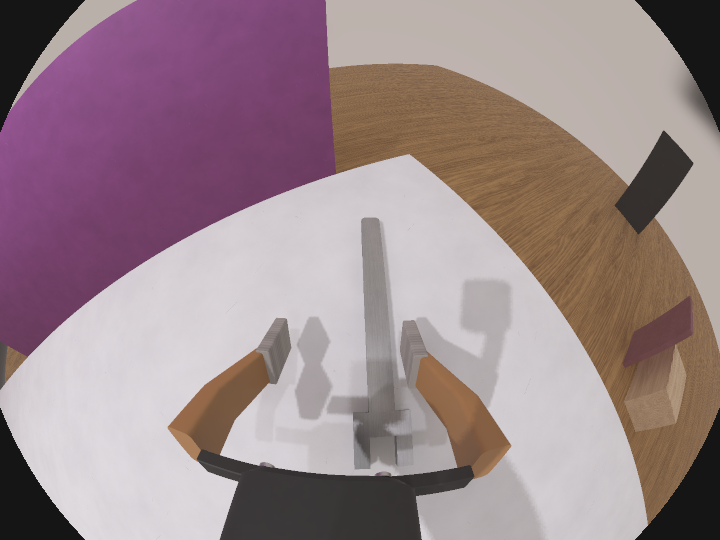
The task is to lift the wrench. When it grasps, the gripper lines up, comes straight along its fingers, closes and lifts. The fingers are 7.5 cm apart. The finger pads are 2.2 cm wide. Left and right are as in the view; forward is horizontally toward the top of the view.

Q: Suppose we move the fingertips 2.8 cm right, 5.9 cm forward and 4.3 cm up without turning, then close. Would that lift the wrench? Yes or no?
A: No
